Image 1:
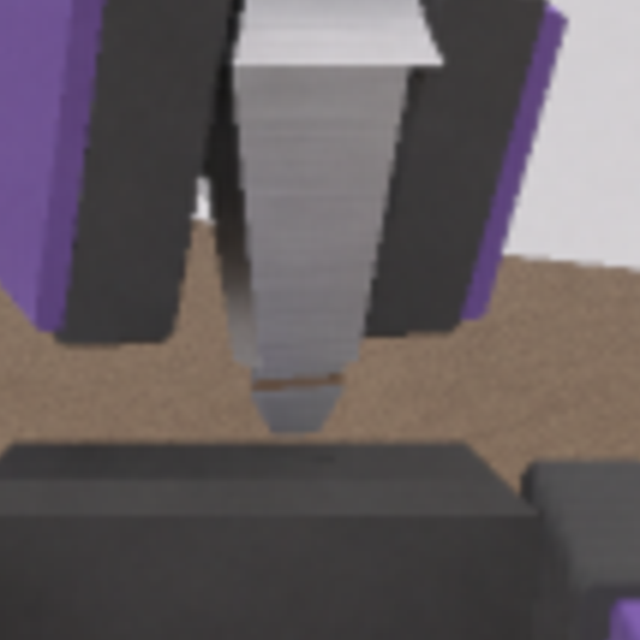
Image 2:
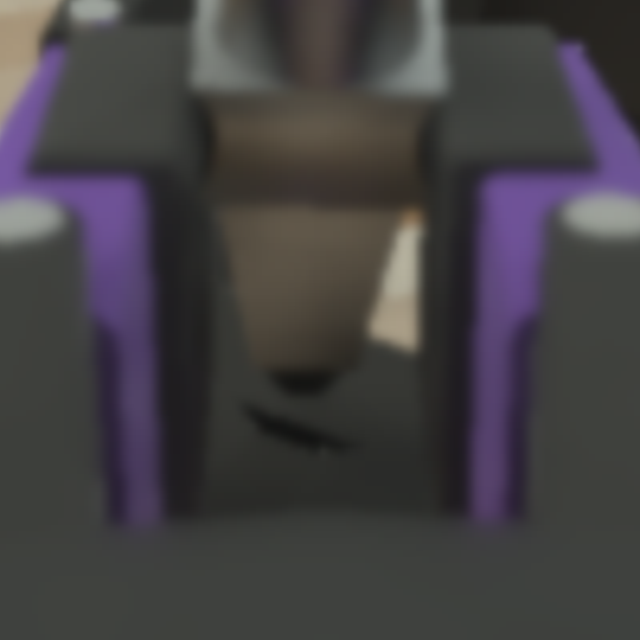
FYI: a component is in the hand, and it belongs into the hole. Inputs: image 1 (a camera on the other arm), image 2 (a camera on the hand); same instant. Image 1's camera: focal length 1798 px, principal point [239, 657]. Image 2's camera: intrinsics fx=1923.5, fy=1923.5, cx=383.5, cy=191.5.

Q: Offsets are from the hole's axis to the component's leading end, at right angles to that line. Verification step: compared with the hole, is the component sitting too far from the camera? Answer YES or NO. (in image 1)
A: NO

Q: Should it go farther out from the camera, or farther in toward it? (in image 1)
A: Farther out from the camera, 2.2 mm.

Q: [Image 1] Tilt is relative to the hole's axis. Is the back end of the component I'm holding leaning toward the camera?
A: Yes.
